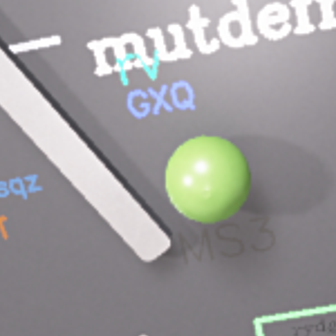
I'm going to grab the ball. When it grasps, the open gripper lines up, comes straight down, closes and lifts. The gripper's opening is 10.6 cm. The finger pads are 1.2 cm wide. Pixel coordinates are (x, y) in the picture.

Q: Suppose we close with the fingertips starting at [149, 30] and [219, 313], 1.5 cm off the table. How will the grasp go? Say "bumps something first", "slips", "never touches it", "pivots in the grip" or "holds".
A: holds
